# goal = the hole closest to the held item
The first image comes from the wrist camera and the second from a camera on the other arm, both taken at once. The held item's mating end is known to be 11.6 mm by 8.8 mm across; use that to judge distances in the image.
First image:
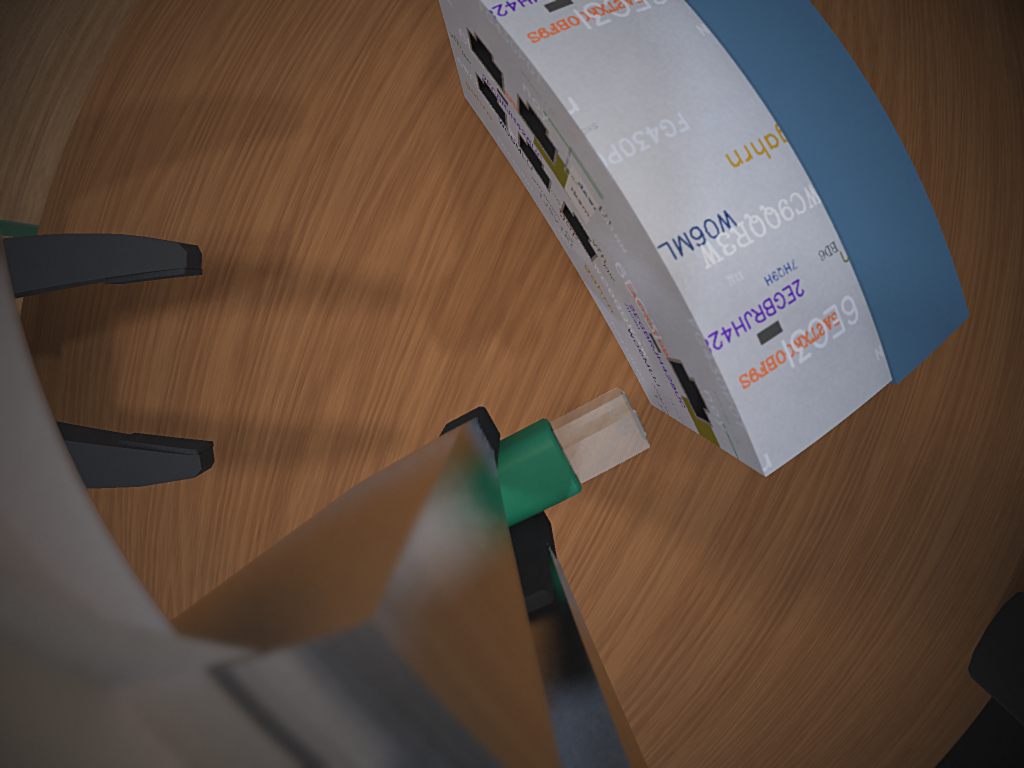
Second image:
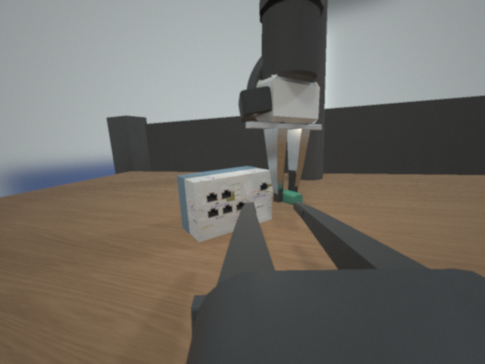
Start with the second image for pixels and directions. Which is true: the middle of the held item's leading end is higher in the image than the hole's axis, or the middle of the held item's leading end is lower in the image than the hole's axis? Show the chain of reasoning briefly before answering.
Tip at (269,191), hole at (264,187)
Gap along the axis ≈ 11.1 mm
Pushed straight in, it lands at (264,189)
Its miss has a component of 2.5 px down in the image
Scale that way ≈ 0.77 px/mm
Offset = 2.5 / 0.77 = 3.2 mm
Final answer: Lower
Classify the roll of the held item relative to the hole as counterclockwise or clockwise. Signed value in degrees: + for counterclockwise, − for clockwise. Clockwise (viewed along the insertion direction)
-2
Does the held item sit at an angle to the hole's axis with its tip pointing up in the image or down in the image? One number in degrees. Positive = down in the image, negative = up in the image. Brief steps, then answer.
Tip at (269,191)
30 mm back along its center line: (286,196)
If it were straight, that would be at (286,196)
The difference has a component of 0.4 px down in the image
At about 0.88 px/mm, that's 0.4 / 0.88 = 0.5 mm
Its tail end leans asin(0.5 / 30) = 1° that way, so its tip points up in the image
Final answer: -1
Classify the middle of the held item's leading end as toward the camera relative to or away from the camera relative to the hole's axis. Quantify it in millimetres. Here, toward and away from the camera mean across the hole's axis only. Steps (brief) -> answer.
The second image: tip at (269,191), hole at (264,187)
The first image: tip at (634,416), hole at (689,391)
Let g be the gap along the axis, d the offset away from the second image's camera, and s the offset downward in the second image
s ≈ 3.3 mm
In the second image it looks 7.8 mm out along the axis: 0.65 g + 0.76 d - 0.01 s = 7.8
In the first image it looks 11.5 mm out along the axis: 0.97 g + 0.15 d + 0.19 s = 11.5
Solving: g = 11.1 mm, d = 0.8 mm
Final answer: Away, 0.8 mm
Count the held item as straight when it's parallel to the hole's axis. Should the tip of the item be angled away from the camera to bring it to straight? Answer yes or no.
no
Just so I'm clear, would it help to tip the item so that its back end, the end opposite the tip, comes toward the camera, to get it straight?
No
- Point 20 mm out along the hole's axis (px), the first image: (597,445)
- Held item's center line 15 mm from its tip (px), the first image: (564,453)
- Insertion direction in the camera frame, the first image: [0.86, -0.50, -0.10]
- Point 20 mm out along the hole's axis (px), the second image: (274,189)
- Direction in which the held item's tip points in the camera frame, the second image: [-0.52, -0.14, 0.84]
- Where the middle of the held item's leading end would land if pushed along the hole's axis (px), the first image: (682,386)
